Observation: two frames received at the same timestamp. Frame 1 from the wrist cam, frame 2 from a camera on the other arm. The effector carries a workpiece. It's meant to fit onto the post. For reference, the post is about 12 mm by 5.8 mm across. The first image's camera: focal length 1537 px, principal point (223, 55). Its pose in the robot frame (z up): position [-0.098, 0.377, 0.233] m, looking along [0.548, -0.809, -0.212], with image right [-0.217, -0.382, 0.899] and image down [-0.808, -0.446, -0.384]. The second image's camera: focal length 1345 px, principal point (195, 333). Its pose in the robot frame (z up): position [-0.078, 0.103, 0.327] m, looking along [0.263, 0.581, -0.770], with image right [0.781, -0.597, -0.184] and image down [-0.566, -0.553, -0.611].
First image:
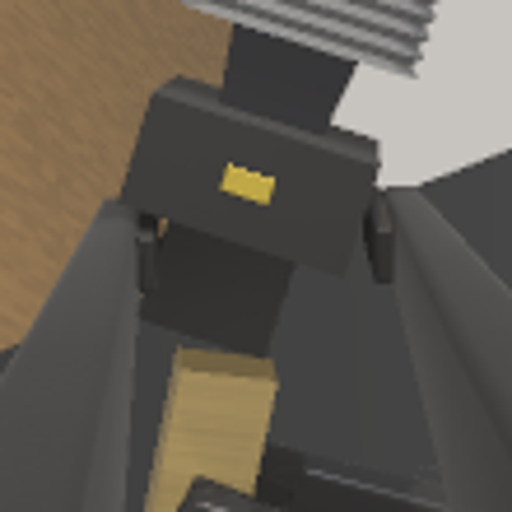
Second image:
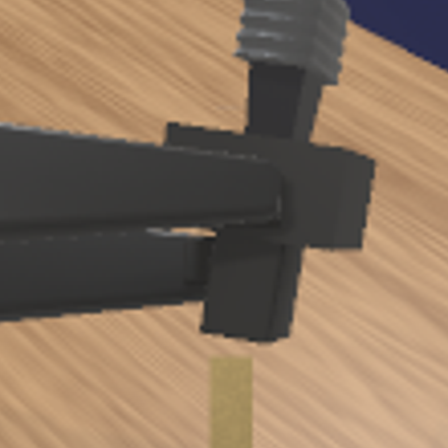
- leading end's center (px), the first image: (204, 329)
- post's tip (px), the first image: (227, 364)
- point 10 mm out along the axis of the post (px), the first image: (242, 290)
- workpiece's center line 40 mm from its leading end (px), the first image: (303, 19)
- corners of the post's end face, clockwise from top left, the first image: (177, 347), (271, 358), (277, 381), (180, 370)
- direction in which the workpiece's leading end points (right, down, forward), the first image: [-0.30, 0.95, 0.10]
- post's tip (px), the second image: (230, 356)
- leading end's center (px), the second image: (246, 335)
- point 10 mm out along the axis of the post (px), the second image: (230, 285)
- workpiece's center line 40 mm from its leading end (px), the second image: (291, 53)
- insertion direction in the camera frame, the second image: [0.00, 1.00, -0.03]
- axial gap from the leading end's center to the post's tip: 3.1 mm
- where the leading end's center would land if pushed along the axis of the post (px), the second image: (246, 356)
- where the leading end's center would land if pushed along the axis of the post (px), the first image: (199, 352)
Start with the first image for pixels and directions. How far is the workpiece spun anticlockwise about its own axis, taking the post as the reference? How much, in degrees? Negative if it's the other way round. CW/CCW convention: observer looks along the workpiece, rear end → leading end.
-15
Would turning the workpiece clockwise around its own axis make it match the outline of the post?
no
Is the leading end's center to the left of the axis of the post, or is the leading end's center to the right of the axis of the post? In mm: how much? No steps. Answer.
left, 3.6 mm
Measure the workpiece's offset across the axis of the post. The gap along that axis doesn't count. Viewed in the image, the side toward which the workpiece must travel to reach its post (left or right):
Right
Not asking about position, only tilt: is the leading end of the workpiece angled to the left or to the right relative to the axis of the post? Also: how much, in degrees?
left, 6°
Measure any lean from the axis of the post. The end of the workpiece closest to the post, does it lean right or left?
It leans left.
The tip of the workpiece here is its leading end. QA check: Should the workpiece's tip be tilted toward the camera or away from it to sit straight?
The tip should be tilted 10° away from the camera.
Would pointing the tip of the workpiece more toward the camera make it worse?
Yes
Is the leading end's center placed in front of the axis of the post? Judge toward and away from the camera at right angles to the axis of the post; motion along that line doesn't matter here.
no
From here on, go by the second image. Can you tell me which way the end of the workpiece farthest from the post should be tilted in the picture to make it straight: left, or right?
Left
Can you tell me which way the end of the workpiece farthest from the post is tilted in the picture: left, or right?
Right
